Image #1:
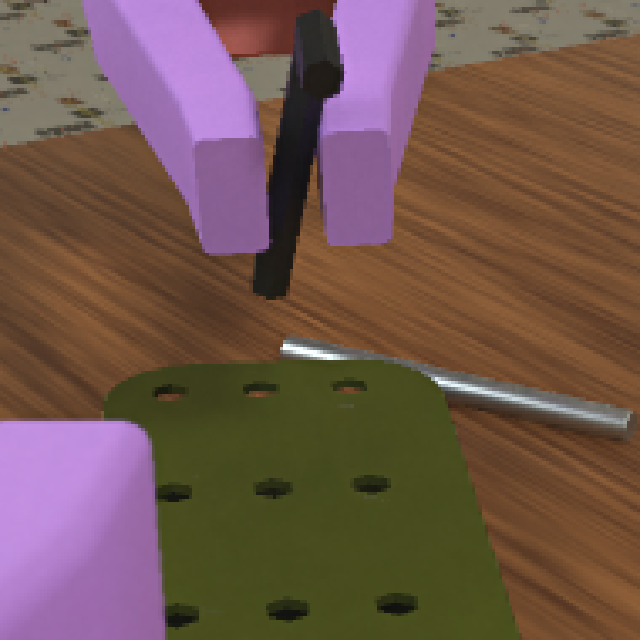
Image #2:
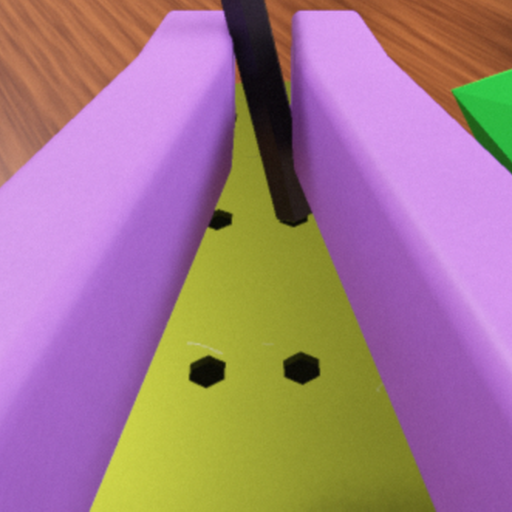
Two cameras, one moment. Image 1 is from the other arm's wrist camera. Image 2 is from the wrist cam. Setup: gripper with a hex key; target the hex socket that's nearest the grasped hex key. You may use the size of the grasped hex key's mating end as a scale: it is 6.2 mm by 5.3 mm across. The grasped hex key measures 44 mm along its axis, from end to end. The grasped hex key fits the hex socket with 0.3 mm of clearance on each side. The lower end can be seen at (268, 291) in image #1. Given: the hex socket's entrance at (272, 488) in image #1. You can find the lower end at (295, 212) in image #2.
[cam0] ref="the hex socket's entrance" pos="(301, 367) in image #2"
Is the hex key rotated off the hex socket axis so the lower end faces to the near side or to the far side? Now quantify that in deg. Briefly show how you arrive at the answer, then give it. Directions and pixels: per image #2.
If it were straight, the hex key would be seen about 51° from end-on
It's seen about 60° from end-on
Its top leans 60 - 51 = 9° to the far side, so its lower end points to the near side
So: 9 degrees to the near side

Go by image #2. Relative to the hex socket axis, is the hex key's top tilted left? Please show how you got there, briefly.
Lower end at (295, 212)
30 mm back along its center line: (247, 16)
If it were straight, that would be at (288, 24)
The difference has a component of 41.5 px left
At about 7.78 px/mm, that's 41.5 / 7.78 = 5.3 mm
Its top leans asin(5.3 / 30) = 10° that way, so its lower end points right
So: yes

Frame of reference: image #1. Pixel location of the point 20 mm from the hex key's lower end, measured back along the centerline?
(290, 171)

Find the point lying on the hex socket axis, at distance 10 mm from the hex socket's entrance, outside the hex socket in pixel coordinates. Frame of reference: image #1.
(271, 430)

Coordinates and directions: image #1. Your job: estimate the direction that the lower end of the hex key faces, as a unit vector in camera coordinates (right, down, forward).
[-0.24, 0.81, 0.54]

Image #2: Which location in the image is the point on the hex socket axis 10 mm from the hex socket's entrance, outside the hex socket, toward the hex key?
(299, 323)

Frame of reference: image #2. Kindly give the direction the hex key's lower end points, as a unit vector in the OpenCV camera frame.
[0.22, 0.92, 0.33]

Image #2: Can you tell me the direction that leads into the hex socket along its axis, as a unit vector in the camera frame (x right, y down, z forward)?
[0.05, 0.88, 0.47]

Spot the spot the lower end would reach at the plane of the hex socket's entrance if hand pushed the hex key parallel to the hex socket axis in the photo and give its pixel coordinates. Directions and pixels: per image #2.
(301, 371)

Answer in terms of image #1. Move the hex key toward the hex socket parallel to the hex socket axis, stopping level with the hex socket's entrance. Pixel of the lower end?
(273, 486)

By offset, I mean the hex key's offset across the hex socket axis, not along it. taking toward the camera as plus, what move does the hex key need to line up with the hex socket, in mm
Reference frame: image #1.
+0.7 mm

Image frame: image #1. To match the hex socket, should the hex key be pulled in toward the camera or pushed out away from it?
Pulled in
